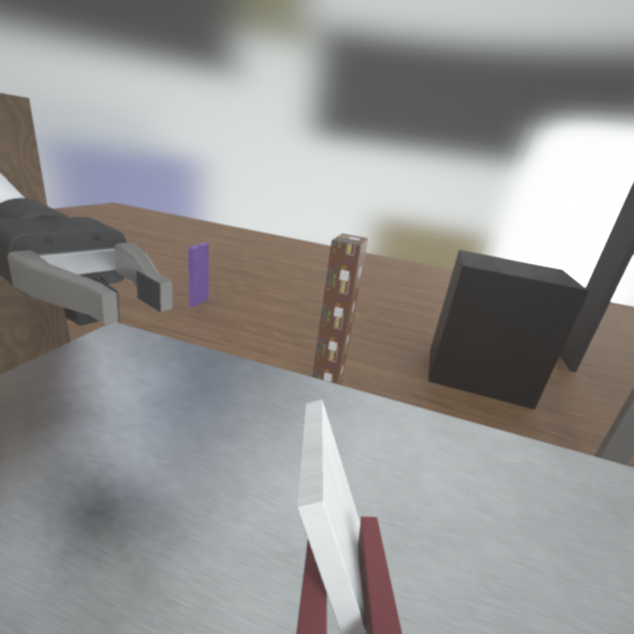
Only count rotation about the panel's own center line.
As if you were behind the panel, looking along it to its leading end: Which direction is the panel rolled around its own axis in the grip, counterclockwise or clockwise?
Counterclockwise
